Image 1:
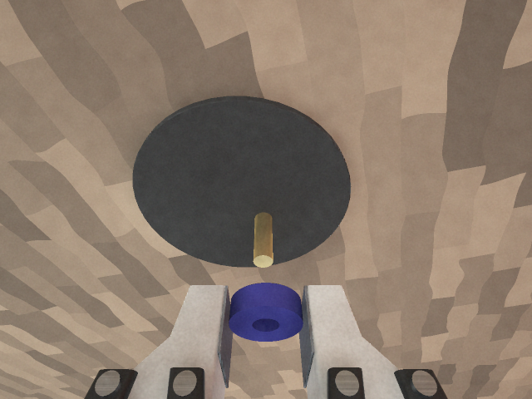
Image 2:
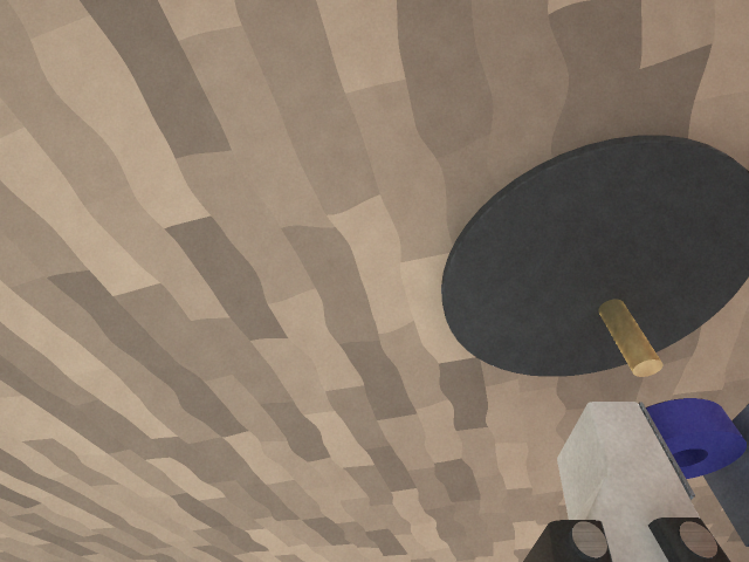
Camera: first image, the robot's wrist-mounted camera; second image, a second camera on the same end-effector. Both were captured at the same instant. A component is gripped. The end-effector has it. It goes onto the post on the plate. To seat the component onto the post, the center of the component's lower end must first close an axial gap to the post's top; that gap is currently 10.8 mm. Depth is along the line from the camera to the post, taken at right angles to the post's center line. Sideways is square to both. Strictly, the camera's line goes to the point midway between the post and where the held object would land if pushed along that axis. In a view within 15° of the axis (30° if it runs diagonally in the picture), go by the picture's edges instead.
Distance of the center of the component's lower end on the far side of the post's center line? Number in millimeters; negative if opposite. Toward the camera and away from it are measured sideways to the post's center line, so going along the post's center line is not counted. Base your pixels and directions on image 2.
4.3

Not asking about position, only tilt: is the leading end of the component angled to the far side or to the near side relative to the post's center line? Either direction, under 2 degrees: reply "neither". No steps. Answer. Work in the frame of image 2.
neither

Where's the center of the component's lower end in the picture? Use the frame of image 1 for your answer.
(265, 302)

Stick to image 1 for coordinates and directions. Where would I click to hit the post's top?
(263, 261)

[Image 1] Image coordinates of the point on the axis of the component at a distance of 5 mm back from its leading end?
(265, 318)

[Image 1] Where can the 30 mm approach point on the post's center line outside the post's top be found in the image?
(262, 367)

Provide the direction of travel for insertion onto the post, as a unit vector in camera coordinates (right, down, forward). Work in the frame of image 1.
[0.00, -0.66, 0.76]

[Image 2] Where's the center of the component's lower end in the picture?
(667, 425)

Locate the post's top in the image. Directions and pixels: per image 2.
(647, 368)

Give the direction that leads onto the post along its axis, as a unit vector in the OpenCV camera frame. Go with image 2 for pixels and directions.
[0.00, -0.66, 0.76]

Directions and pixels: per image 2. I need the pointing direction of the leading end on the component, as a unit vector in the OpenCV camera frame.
[0.00, -0.66, 0.76]

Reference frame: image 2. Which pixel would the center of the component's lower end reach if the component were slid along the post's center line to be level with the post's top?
(642, 381)

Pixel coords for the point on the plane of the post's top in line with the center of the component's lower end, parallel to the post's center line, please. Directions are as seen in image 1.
(265, 271)

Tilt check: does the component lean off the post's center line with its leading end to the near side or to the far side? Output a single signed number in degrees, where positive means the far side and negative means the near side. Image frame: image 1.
0
